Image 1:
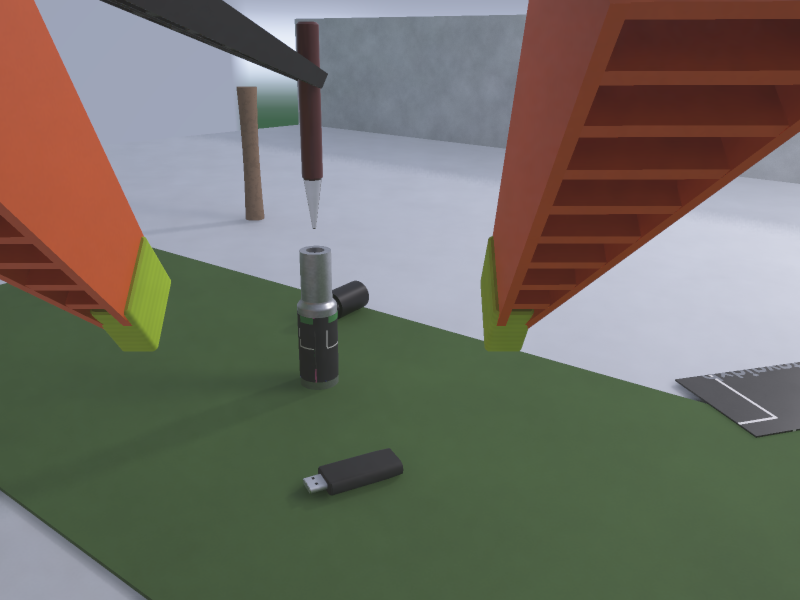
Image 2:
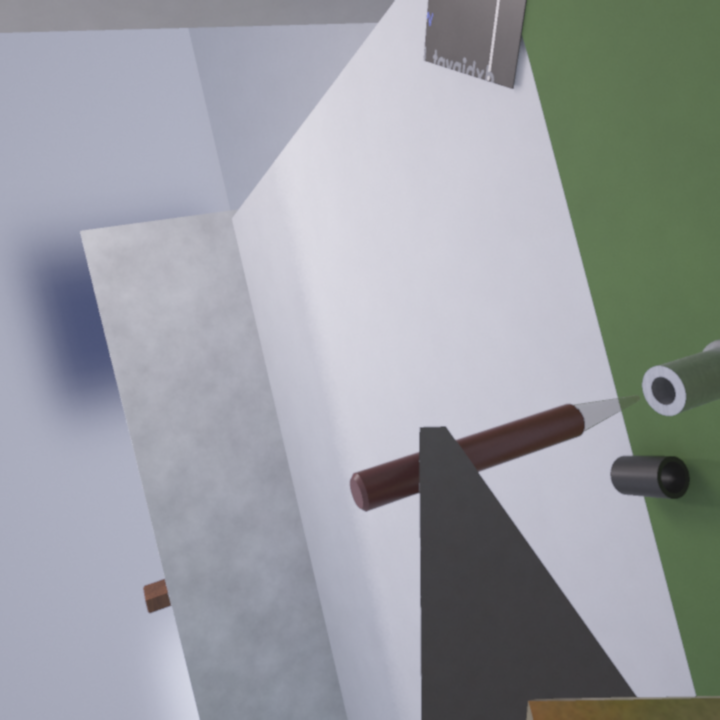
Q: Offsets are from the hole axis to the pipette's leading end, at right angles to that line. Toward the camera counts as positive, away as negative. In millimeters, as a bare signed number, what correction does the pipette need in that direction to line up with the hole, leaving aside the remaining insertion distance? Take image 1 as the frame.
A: -0.8
